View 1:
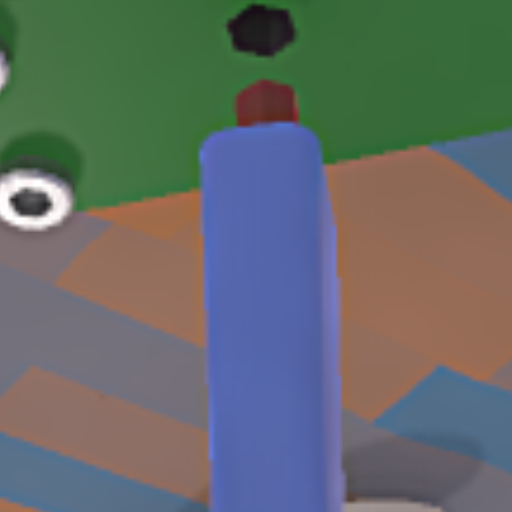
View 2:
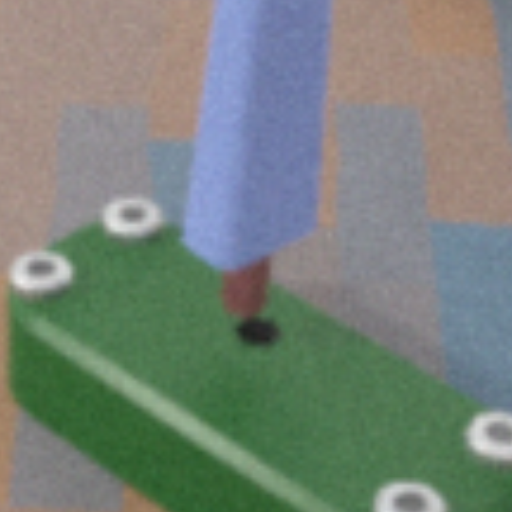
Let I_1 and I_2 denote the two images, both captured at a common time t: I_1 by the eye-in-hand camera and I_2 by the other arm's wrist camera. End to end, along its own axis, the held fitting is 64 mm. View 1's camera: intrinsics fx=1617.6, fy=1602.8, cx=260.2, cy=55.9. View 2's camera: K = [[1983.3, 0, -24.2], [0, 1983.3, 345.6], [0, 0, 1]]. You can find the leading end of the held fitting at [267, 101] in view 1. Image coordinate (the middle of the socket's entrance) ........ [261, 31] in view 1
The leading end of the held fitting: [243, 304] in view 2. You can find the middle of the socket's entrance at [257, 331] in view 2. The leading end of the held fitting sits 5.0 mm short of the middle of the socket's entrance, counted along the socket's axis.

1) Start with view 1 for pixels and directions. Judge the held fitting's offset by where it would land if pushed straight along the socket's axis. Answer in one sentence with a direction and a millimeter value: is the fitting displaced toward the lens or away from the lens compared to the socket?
It is displaced 2.6 mm away from the lens.
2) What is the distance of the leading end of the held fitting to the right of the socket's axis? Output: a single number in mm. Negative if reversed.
0.3
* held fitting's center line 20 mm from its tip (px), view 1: [273, 313]
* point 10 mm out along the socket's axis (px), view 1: [264, 123]
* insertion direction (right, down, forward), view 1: [-0.02, -0.66, 0.75]
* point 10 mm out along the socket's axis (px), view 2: [266, 257]
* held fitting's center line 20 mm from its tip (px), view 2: [259, 146]
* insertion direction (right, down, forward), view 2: [0.01, 0.77, 0.64]
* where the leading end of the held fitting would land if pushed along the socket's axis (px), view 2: [239, 340]
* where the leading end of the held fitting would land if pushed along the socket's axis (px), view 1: [266, 56]
